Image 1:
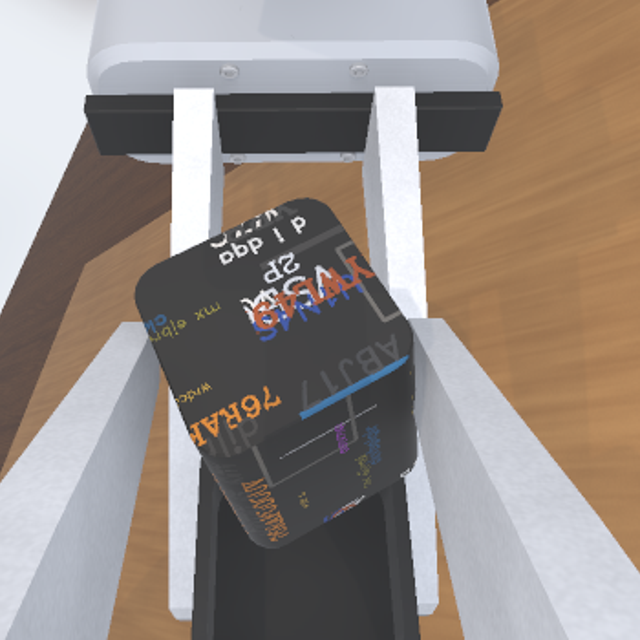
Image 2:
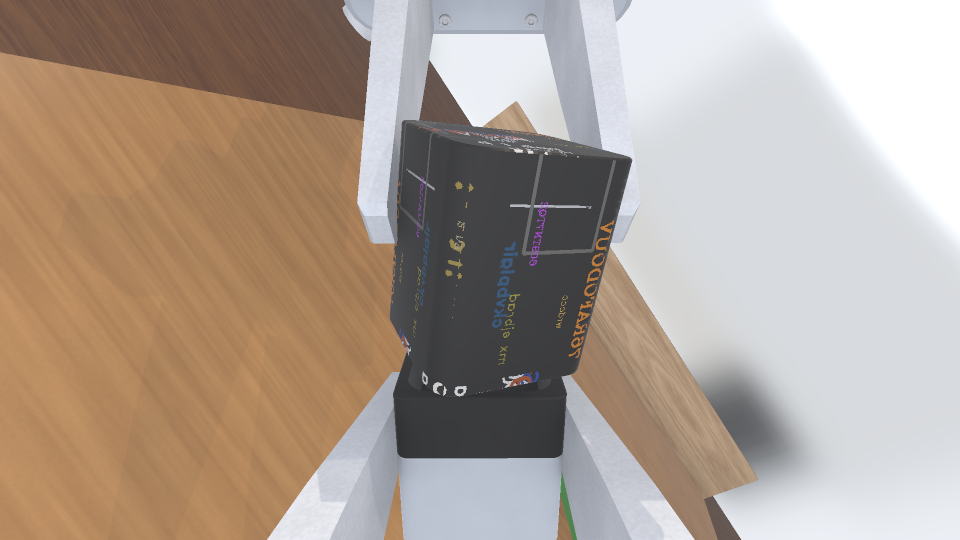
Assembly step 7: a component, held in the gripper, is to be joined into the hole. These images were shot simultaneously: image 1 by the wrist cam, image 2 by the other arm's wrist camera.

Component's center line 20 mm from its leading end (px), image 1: [288, 381]
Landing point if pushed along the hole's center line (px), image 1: [301, 450]
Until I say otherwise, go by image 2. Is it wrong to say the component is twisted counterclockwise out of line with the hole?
No
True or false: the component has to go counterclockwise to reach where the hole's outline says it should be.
False.
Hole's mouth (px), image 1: [304, 556]
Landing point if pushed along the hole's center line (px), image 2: [479, 395]
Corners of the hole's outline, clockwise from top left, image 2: [423, 327], [536, 326], [555, 391], [404, 391]
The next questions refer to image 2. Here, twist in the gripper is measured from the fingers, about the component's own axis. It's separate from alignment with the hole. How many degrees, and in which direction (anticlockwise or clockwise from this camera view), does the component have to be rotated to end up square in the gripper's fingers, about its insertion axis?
25°, clockwise
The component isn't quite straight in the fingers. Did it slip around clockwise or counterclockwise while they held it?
It slipped around counterclockwise, 25 degrees.
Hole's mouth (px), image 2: [479, 354]
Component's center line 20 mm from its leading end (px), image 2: [492, 257]
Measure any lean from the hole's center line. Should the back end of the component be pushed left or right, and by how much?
Left, 8°
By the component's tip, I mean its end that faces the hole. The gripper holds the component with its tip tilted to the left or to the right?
The tip is tilted to the left.
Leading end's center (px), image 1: [302, 427]
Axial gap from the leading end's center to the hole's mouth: 15 mm
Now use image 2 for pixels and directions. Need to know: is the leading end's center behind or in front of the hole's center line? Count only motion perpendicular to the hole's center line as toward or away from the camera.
In front
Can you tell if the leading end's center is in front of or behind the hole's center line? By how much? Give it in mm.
20 mm in front
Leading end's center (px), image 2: [479, 339]
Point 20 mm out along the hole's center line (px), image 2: [479, 287]
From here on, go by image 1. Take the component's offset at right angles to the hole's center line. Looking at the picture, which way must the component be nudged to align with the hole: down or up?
Down
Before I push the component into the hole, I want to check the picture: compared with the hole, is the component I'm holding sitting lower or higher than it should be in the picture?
higher
